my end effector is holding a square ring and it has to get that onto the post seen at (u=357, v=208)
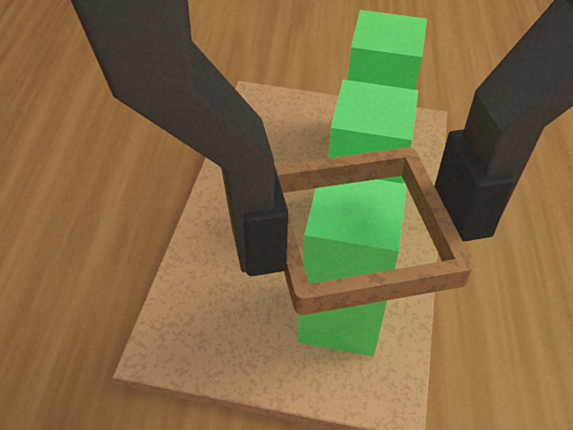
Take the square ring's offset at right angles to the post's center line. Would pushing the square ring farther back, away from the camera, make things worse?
No

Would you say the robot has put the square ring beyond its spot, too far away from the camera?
No

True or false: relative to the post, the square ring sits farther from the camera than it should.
False

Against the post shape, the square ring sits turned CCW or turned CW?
CCW

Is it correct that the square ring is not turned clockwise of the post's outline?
Yes
